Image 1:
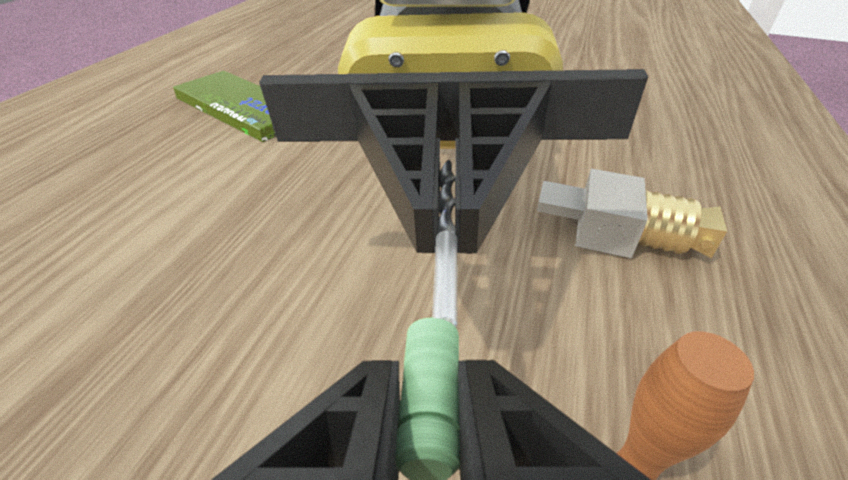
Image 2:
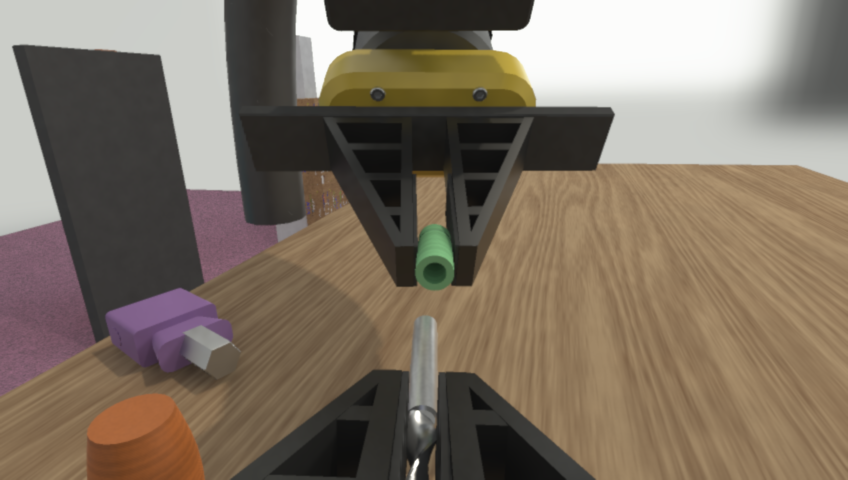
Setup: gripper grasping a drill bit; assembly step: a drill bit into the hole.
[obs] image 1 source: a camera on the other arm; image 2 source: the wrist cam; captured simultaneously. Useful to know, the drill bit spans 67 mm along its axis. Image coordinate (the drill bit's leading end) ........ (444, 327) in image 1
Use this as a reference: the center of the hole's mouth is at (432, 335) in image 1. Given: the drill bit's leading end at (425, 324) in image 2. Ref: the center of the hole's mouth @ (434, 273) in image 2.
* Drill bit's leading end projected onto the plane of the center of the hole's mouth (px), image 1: (443, 365)
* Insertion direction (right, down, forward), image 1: [-0.05, 0.62, -0.79]
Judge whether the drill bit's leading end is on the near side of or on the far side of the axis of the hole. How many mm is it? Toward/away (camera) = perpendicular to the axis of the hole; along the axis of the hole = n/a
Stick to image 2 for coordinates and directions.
8 mm to the far side
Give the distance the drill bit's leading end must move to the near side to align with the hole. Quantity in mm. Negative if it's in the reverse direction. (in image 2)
8
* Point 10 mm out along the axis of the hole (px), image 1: (434, 295)
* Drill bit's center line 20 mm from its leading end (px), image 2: (423, 381)
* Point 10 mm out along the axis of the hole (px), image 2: (434, 292)
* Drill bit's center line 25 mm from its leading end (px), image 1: (446, 250)
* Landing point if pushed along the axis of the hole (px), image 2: (425, 304)
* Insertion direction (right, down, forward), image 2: [0.02, -0.35, 0.94]
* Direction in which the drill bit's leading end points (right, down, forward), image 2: [0.02, -0.35, 0.94]
